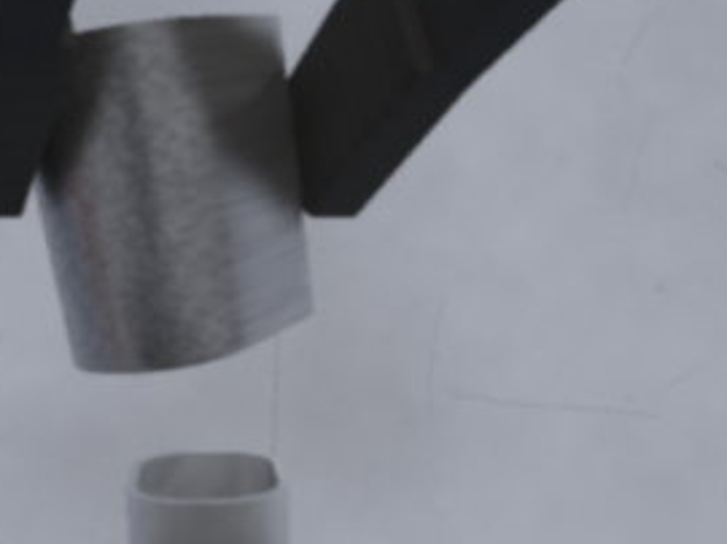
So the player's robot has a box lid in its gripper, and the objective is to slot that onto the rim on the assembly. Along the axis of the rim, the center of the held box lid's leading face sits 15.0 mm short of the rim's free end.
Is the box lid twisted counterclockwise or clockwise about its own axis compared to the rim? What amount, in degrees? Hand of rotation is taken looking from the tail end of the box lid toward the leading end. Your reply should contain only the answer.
Clockwise, 34°

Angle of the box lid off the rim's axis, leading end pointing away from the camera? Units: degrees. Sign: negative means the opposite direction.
7

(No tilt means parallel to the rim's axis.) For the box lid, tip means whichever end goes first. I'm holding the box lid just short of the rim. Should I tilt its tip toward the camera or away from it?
Toward the camera.

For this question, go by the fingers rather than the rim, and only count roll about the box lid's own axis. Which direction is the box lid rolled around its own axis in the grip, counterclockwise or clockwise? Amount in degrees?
Counterclockwise, 32°

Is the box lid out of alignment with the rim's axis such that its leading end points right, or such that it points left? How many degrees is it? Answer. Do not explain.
Right, 8°

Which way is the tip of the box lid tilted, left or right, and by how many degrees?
Right, 8 degrees

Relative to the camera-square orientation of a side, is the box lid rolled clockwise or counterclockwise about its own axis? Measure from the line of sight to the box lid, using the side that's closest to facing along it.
Clockwise

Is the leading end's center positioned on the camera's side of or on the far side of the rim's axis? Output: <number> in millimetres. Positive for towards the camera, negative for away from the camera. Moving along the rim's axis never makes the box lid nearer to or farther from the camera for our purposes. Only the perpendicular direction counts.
-2.5

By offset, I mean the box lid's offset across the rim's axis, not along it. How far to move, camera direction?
2.5 mm toward the camera.
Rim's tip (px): (207,473)
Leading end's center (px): (198,335)
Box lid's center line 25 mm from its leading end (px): (156,87)
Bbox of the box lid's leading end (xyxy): [74, 303, 314, 375]
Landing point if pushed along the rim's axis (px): (202,468)
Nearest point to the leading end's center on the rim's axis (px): (203,337)
